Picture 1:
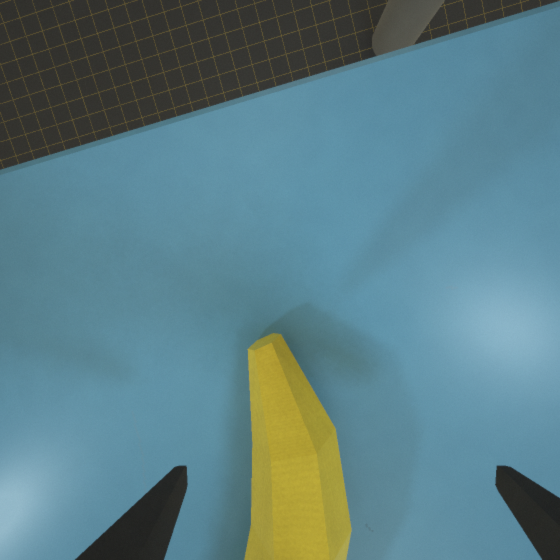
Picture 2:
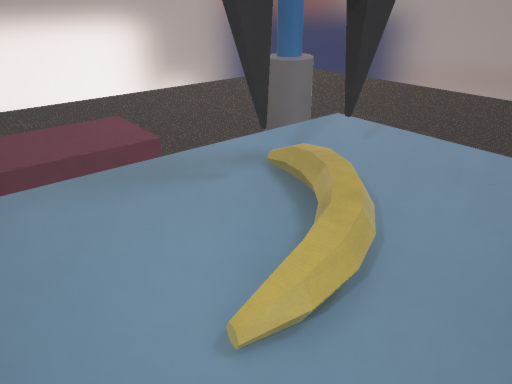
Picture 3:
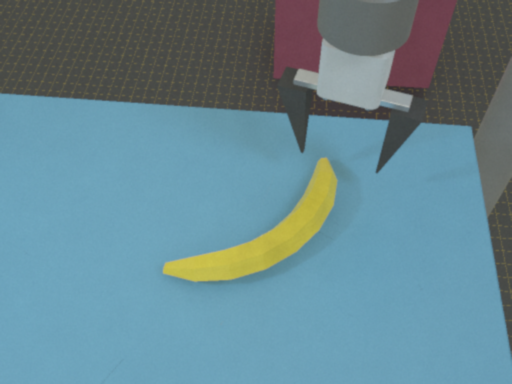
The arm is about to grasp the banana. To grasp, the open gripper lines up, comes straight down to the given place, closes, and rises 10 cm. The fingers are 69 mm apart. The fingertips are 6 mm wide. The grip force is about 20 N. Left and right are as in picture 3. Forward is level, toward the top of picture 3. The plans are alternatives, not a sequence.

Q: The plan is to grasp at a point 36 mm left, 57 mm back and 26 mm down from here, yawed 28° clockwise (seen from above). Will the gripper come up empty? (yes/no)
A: no

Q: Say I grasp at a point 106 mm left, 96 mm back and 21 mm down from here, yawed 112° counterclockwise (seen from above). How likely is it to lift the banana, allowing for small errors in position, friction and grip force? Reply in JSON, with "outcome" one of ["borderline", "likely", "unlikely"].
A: {"outcome": "borderline"}

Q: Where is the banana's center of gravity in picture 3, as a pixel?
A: [275, 232]

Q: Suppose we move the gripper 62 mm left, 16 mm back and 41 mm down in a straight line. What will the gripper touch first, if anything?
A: The banana

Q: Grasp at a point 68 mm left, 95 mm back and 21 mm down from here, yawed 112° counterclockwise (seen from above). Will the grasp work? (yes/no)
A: no

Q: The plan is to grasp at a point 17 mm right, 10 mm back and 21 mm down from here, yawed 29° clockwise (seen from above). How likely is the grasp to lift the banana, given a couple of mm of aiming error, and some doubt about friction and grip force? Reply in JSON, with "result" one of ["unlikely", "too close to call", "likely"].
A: {"result": "unlikely"}

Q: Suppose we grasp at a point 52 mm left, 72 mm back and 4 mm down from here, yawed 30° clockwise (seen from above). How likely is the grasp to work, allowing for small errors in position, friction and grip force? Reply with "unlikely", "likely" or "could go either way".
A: unlikely

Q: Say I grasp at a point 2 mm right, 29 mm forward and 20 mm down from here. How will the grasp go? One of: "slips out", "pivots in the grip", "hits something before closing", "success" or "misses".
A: misses
